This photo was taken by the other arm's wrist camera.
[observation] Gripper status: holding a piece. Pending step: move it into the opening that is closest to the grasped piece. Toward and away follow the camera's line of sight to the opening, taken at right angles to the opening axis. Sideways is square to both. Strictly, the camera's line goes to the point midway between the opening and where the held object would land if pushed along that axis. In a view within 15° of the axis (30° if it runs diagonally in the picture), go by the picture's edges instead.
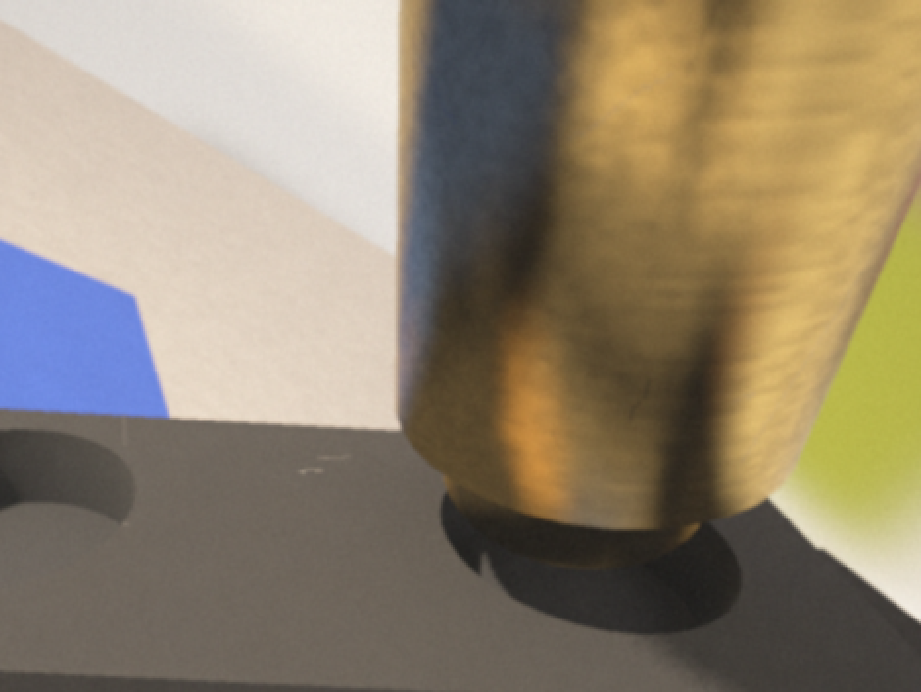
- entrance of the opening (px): [583, 531]
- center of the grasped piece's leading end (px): [566, 485]
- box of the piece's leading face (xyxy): [448, 420, 694, 569]
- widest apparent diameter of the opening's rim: 312 px
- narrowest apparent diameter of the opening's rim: 157 px
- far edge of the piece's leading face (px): [585, 423]
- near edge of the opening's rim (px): [560, 619]
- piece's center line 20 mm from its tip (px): [613, 249]
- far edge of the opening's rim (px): [600, 467]
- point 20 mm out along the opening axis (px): [660, 288]
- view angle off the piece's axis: 52°
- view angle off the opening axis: 58°
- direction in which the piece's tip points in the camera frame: [0.06, 0.79, 0.61]
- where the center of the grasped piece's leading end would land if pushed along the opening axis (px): [560, 508]
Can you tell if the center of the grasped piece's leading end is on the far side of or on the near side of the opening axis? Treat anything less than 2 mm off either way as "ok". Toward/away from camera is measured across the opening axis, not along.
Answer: far side
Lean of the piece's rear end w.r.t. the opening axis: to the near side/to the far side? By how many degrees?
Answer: near side, 9°
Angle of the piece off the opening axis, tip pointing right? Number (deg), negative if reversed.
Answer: +3
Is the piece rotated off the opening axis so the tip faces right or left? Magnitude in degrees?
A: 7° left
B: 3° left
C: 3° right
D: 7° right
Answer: C
